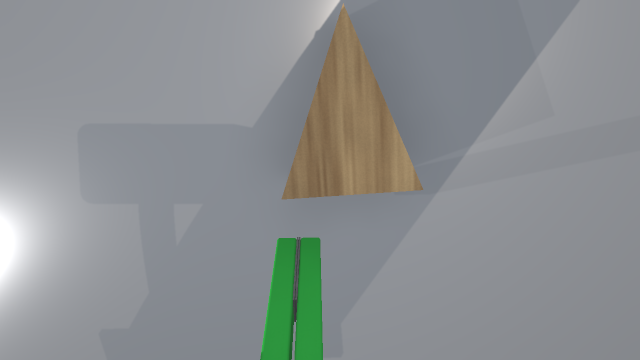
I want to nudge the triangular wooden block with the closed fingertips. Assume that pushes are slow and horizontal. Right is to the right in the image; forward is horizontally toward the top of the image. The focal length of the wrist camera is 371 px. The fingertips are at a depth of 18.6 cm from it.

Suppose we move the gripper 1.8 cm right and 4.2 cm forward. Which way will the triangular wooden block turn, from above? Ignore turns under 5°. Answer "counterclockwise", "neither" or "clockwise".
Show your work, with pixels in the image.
The push goes from (299, 247) to (335, 164).
In the image, it goes mostly up.
The center of mass is at (345, 130). Projected to the push's height, it's at (348, 134).
The push's line passes through the center of mass.
Pushing up, through the center of mass, slides it with almost no turn.
Answer: neither
